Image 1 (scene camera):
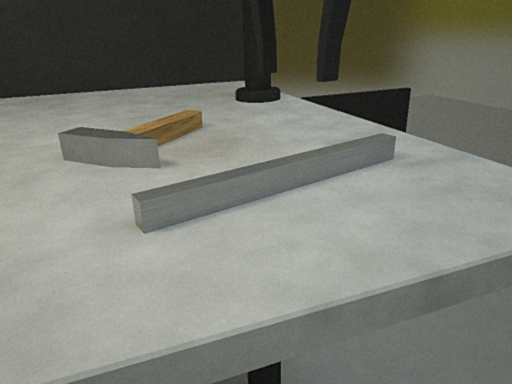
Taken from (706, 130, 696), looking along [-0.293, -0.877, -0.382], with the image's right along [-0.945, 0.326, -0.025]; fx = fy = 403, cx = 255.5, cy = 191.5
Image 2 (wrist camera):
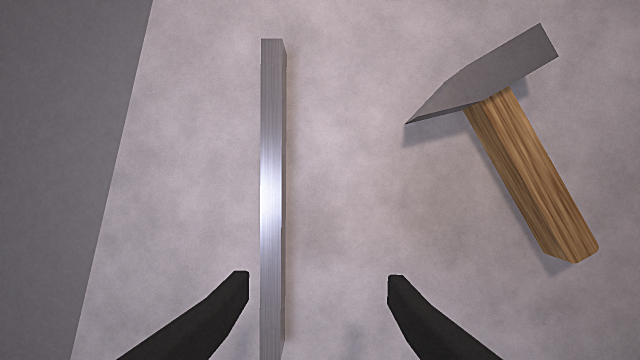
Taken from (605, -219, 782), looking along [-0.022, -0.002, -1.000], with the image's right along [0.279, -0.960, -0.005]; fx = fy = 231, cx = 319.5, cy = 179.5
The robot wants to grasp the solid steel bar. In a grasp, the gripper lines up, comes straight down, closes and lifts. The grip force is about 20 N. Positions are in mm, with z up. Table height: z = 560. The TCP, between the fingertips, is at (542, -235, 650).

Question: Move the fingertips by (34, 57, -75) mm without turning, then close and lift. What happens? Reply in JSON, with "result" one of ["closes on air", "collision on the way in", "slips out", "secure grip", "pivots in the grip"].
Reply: {"result": "secure grip"}

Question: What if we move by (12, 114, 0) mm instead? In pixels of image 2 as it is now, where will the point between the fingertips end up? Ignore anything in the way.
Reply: (134, 214)

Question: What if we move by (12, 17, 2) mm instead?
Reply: (295, 261)

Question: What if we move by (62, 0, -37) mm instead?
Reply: (342, 183)

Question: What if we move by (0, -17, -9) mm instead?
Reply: (345, 289)
